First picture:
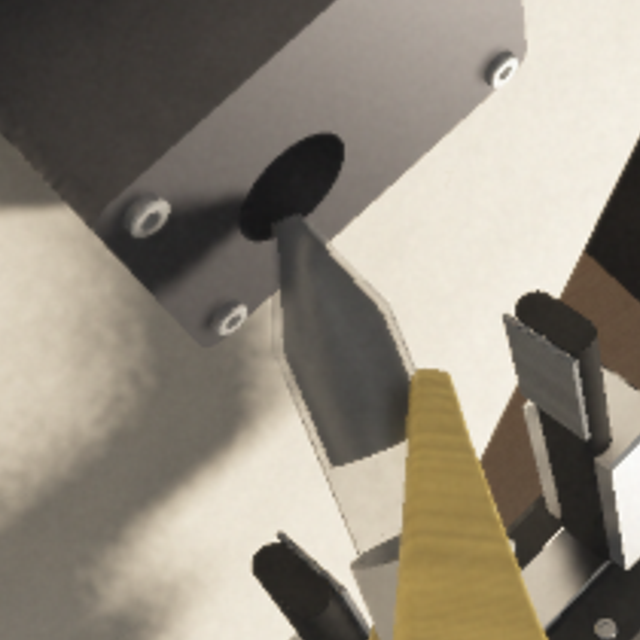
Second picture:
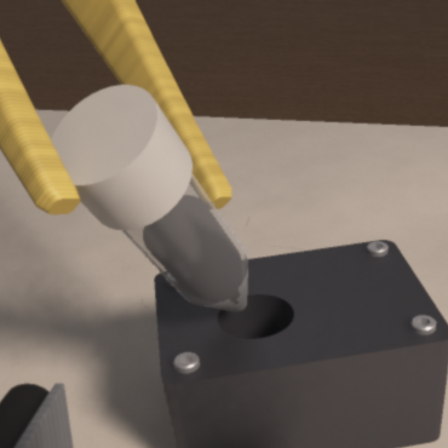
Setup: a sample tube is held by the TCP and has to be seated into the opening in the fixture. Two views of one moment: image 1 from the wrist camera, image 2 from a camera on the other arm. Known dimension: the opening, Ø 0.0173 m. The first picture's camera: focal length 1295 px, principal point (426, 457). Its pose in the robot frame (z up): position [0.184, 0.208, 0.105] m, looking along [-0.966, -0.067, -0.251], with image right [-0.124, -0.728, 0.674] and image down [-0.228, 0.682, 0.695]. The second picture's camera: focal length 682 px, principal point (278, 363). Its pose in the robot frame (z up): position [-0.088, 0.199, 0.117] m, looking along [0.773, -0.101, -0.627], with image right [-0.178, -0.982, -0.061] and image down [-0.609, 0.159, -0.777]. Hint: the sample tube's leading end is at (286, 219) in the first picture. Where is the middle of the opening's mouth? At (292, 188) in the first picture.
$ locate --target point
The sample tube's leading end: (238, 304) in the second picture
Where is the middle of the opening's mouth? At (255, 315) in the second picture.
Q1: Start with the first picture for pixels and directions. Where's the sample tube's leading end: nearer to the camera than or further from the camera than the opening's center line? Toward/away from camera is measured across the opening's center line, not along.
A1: Nearer

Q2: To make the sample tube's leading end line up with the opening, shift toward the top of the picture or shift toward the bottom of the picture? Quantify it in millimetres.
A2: 3.2 mm up

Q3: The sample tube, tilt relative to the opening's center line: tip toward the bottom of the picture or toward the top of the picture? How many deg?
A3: 23.1° up

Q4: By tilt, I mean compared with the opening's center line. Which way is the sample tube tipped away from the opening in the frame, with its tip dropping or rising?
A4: rising

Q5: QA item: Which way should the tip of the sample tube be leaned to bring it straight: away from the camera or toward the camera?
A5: The tip should be leaned 19.8° away from the camera.

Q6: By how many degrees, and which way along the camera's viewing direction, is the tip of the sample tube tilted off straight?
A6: 19.8° toward the camera
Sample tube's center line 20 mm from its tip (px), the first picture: (348, 369)
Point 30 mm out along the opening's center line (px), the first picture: (455, 350)
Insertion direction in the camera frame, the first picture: [-0.67, -0.70, 0.25]
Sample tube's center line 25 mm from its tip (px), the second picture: (188, 241)
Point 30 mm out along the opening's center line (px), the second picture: (243, 189)
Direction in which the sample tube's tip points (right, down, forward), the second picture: [0.33, 0.40, 0.86]
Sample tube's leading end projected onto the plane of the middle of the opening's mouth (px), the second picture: (240, 315)
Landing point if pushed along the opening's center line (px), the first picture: (270, 203)

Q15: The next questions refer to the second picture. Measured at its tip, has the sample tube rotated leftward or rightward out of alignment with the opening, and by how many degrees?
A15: Rightward, 18.4°

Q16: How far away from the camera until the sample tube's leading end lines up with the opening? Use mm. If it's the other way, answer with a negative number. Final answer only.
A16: -0.7
